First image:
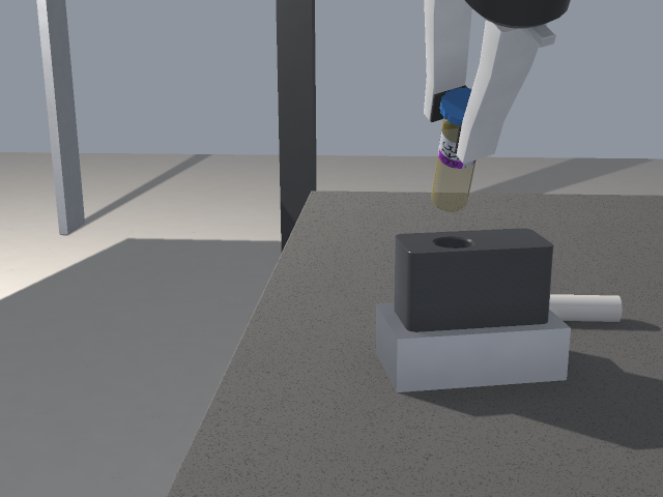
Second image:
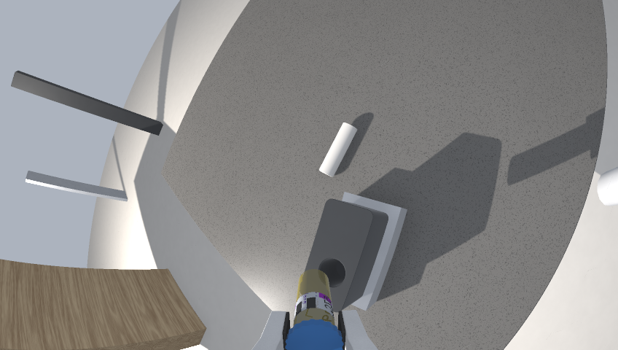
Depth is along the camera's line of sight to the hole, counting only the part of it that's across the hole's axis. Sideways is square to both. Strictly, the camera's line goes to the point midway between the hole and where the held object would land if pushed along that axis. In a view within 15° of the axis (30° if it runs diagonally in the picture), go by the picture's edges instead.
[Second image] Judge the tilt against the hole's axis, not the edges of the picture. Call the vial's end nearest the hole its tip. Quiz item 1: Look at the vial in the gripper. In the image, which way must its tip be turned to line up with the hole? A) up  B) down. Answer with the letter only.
B

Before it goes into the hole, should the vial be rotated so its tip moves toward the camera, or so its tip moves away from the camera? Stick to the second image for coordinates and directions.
It should be rotated so its tip moves toward the camera.

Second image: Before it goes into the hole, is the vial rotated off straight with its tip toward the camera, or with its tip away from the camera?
It's rotated with its tip away from the camera.

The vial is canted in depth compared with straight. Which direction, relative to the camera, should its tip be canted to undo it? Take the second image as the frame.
Toward the camera

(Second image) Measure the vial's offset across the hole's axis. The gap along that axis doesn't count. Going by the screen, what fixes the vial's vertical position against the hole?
Bring it higher

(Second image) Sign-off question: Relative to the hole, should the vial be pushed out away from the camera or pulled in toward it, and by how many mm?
In toward the camera, 2.7 mm

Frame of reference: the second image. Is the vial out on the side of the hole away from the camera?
Yes

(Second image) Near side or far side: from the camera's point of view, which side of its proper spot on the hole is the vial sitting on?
Far side
